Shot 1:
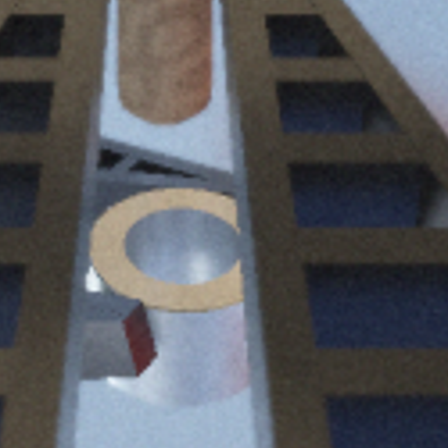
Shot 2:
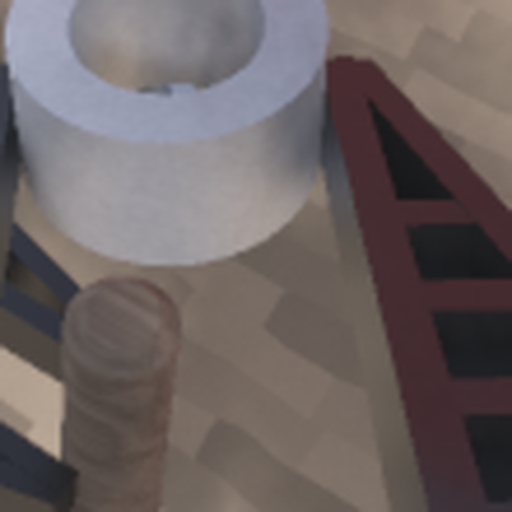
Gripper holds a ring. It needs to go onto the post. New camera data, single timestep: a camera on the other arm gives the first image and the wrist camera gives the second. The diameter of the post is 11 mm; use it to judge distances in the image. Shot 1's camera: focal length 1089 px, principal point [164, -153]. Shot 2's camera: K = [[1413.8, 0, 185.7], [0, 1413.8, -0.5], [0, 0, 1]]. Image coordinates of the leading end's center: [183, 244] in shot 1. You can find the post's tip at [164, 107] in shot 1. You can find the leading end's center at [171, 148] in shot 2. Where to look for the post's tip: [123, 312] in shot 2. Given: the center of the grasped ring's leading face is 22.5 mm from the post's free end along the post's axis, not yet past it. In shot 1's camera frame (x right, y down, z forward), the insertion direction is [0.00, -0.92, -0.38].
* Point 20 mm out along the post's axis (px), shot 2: [133, 174]
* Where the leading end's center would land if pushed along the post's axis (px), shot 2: [156, 306]
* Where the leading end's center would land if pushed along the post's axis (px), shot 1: [184, 97]
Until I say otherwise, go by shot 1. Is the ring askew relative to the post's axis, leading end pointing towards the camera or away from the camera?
Away
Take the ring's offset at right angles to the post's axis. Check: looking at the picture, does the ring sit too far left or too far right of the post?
Too far right
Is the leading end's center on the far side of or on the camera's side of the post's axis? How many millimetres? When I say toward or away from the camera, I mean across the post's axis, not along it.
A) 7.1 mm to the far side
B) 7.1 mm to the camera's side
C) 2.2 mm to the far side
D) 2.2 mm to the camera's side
C
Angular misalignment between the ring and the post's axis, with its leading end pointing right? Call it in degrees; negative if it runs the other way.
1.1
